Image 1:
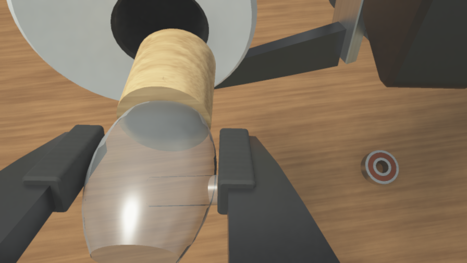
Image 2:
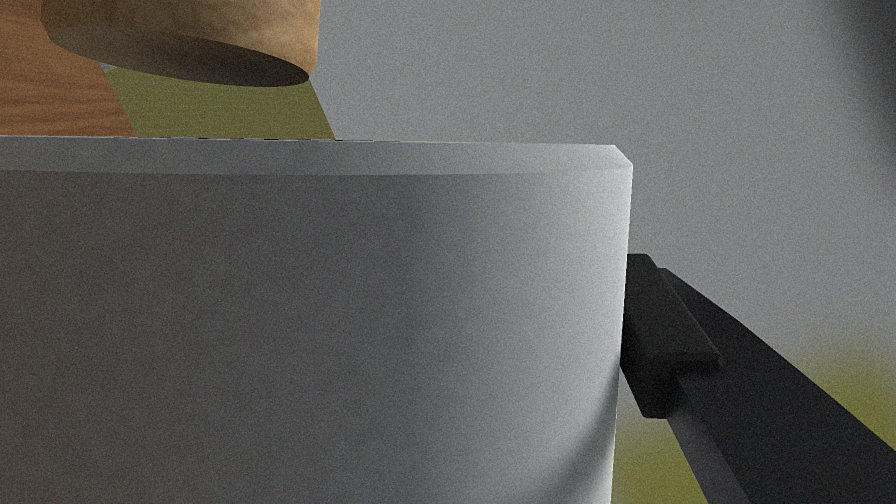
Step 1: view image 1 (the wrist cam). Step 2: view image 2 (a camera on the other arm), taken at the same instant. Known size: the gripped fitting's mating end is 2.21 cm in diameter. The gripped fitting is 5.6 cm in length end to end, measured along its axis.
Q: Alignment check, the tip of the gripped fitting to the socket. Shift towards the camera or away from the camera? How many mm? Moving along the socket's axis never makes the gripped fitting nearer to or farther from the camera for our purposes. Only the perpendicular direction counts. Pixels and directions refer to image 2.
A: 1.4 mm away
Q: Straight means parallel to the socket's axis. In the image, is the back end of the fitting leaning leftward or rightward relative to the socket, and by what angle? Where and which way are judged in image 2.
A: Rightward, 6°
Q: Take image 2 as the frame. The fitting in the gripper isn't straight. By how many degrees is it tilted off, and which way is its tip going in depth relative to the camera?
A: 5°, tip toward the camera
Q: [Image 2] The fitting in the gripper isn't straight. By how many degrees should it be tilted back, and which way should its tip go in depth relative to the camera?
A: 5°, tip away from the camera
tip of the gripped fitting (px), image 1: [177, 61]
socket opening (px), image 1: [161, 30]
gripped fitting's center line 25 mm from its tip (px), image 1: [163, 125]
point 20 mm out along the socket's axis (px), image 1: [157, 78]
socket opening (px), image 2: [271, 139]
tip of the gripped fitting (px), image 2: [188, 62]
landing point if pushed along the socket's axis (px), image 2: [192, 138]
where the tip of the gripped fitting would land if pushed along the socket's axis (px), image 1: [177, 47]
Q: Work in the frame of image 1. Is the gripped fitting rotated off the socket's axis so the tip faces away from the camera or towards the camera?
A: away
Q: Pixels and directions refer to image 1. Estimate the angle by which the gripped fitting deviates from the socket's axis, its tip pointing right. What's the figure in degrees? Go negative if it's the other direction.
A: 7
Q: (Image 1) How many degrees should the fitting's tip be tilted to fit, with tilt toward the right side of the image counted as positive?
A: -7°
